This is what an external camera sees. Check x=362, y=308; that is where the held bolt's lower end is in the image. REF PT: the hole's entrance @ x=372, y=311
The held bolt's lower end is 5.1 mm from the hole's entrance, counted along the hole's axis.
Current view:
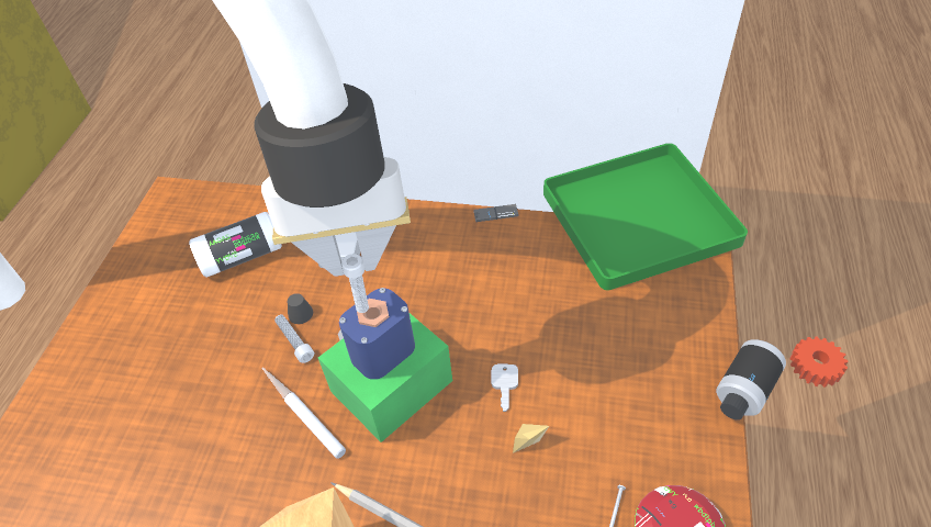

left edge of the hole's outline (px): x=365, y=313
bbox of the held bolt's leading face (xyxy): [356, 303, 368, 313]
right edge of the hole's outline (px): x=379, y=309
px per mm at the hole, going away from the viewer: 1.0
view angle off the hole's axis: 38°
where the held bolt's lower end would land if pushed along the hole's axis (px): x=363, y=312
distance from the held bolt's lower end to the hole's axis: 6.8 mm
